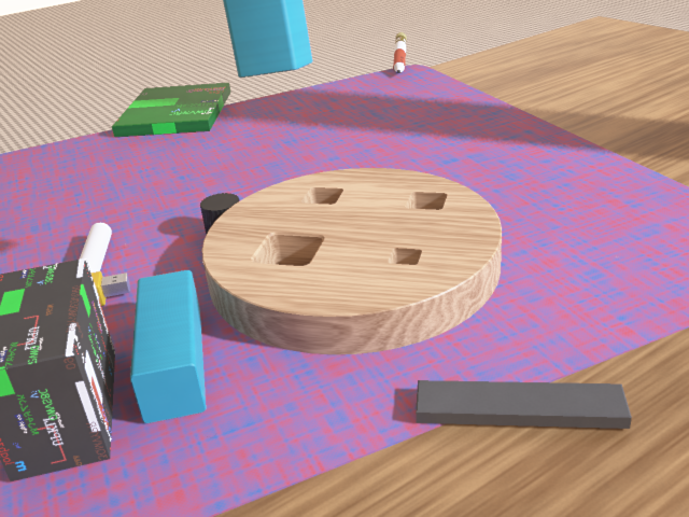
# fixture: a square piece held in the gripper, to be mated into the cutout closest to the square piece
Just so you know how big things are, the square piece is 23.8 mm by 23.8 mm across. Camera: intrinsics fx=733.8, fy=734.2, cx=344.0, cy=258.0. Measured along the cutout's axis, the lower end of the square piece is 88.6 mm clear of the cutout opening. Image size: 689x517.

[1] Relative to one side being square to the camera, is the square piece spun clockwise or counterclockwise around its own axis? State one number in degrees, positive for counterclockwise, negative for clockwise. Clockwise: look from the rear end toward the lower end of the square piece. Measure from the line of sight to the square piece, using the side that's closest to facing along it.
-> -18.8
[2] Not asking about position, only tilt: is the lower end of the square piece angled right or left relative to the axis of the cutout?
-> right
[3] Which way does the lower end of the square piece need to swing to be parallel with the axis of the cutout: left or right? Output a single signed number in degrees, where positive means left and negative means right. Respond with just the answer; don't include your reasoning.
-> 2.8
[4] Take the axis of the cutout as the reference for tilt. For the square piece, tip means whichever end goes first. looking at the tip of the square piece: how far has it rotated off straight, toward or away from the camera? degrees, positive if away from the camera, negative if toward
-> -11.6°
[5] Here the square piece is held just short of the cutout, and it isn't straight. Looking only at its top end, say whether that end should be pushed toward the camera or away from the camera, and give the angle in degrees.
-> Toward the camera, 11.6°
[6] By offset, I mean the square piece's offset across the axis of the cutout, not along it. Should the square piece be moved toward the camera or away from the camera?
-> away from the camera
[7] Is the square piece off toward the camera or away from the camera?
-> toward the camera
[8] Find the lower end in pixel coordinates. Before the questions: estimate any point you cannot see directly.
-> [276, 70]
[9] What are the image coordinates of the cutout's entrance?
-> [288, 248]
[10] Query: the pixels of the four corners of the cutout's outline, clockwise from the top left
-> [271, 232], [324, 235], [307, 265], [250, 261]
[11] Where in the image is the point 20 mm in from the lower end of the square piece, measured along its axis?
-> [266, 16]
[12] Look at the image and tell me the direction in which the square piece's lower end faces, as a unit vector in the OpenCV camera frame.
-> [0.16, 0.93, 0.33]
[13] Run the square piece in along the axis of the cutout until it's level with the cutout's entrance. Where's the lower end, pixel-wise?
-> [302, 266]
